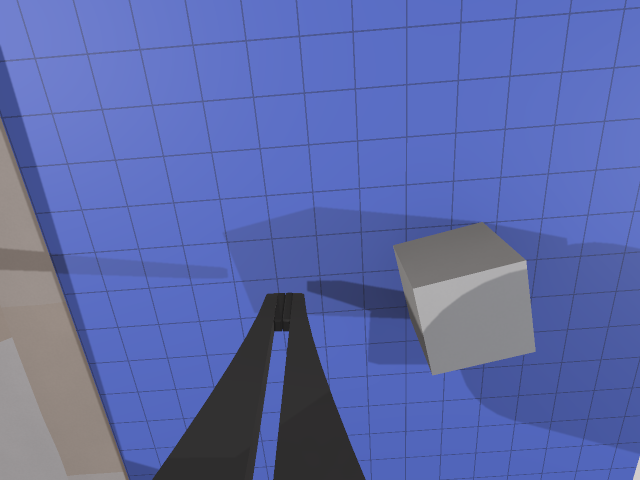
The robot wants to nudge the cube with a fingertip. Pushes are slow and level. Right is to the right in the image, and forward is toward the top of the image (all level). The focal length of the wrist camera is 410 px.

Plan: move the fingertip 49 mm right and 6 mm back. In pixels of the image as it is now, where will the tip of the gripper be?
(425, 312)

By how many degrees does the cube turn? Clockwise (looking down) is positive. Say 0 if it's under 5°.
-16

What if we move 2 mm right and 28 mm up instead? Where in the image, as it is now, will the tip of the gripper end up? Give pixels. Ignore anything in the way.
(287, 347)
